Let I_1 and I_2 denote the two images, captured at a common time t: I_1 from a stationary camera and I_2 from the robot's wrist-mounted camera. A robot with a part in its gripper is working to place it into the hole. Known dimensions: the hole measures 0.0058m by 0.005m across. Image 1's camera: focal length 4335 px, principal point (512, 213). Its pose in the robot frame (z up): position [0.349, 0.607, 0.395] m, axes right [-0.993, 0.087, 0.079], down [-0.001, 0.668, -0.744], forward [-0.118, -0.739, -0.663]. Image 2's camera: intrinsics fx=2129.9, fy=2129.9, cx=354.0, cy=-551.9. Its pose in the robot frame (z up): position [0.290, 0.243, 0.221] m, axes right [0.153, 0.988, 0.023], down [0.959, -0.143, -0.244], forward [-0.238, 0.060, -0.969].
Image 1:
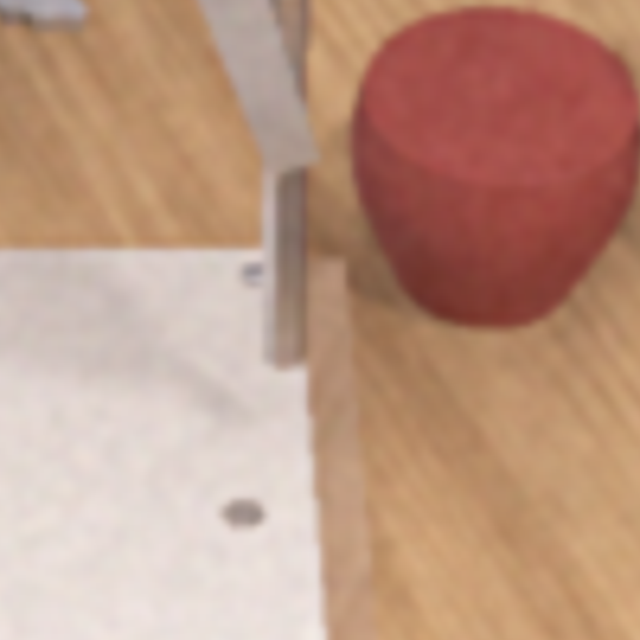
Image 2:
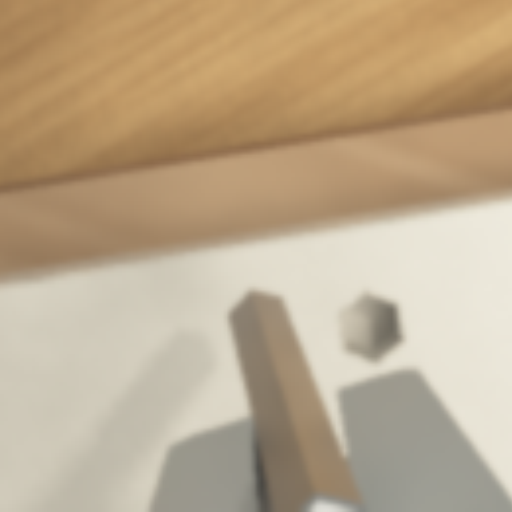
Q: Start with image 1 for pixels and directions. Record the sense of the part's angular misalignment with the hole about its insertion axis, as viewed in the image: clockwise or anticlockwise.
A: anticlockwise
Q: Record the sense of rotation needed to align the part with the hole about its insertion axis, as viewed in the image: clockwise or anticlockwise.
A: clockwise
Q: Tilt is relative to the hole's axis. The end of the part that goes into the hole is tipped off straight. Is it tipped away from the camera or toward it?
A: away
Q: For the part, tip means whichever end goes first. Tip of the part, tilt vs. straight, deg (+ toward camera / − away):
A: -4.4°
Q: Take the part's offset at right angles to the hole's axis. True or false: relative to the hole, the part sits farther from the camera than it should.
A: True
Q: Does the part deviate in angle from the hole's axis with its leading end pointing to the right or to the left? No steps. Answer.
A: Right
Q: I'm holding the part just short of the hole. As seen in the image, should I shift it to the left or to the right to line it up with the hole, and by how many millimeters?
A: To the left, 3.7 mm
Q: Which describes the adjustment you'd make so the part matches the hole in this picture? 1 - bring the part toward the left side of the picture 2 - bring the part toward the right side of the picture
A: 1
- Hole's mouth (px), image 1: (244, 512)
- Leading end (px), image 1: (284, 357)
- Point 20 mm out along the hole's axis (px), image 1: (250, 392)
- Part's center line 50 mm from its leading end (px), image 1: (285, 54)
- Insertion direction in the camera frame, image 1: [-0.08, 0.74, 0.66]
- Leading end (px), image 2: (259, 321)
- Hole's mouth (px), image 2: (370, 328)
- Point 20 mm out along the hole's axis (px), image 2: (378, 367)
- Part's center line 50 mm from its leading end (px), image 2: (310, 485)
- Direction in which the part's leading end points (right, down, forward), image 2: [-0.10, 0.21, 0.97]
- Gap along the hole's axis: 17.1 mm
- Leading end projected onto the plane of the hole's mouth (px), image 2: (262, 291)
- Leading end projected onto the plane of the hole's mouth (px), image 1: (277, 459)
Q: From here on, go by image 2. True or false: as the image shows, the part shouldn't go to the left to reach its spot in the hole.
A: True
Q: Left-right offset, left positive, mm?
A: 9.5 mm
